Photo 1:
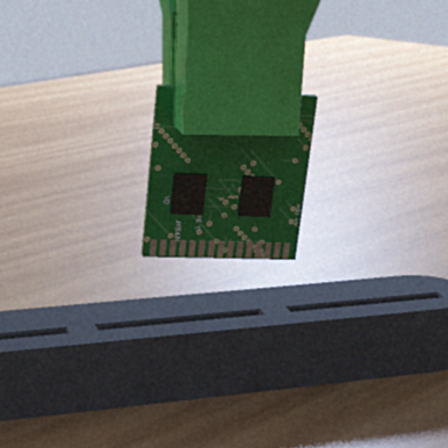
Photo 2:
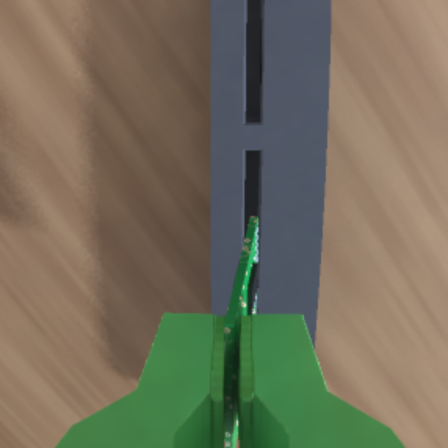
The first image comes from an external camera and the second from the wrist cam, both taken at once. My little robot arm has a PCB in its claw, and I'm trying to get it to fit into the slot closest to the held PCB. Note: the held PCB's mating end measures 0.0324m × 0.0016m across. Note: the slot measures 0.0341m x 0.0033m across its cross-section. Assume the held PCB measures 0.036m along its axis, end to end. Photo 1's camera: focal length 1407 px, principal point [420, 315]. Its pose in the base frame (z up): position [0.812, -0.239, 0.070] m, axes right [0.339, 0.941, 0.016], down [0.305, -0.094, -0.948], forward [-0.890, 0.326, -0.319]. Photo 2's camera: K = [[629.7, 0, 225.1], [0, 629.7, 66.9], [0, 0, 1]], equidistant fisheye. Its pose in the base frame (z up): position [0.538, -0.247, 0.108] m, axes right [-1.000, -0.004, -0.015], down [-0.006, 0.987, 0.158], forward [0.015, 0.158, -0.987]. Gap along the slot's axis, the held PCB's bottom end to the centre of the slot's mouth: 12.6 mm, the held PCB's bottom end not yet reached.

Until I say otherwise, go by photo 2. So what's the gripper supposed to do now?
Swing the PCB's rear end 8 degrees right and 6 degrees to the near side, pivoting on its leading end. Shift the PCB 8.7 mm to the near side. Then push it straight in.
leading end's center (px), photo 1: [219, 257]
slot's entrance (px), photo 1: [180, 319]
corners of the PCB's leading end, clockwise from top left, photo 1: [141, 254], [293, 257], [295, 260], [142, 257]
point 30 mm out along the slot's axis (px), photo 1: [175, 178]
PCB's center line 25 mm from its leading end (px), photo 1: [232, 143]
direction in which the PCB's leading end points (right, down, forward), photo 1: [-0.16, 0.90, 0.40]
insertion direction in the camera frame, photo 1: [-0.02, 0.95, 0.32]
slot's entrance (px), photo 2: [251, 222]
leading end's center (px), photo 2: [253, 281]
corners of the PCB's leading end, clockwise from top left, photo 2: [250, 216], [258, 216], [255, 338], [248, 337]
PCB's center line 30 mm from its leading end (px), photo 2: [233, 374]
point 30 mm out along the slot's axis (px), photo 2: [255, 284]
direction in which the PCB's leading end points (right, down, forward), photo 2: [0.15, -0.26, 0.95]
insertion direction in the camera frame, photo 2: [0.02, -0.16, 0.99]
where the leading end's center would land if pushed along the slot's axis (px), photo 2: [251, 255]
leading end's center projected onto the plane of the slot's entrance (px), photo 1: [221, 315]

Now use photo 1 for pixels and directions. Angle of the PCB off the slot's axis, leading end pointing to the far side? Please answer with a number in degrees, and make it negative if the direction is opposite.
6

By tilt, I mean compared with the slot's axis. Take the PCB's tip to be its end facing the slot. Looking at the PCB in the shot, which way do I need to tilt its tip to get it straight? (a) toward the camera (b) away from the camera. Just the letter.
a
